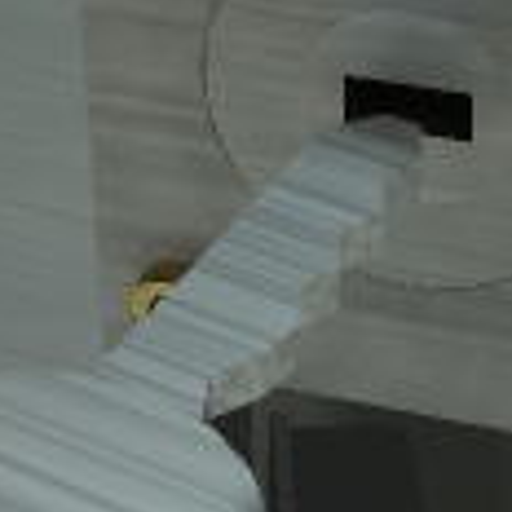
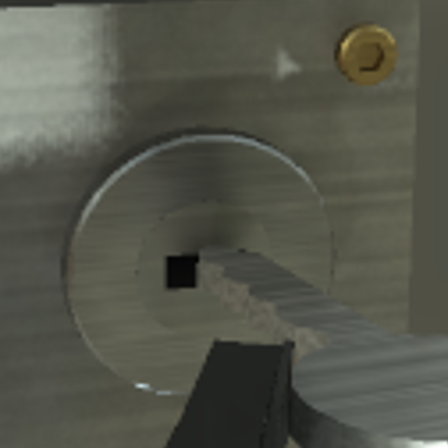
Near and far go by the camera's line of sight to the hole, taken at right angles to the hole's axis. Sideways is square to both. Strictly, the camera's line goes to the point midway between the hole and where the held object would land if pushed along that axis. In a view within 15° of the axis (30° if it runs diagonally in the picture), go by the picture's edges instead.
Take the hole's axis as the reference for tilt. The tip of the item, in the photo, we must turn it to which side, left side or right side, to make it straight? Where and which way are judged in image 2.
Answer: right

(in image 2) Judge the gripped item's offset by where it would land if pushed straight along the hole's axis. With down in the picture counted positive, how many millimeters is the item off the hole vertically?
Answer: -1.2 mm

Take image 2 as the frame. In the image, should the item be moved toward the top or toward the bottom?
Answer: Bottom
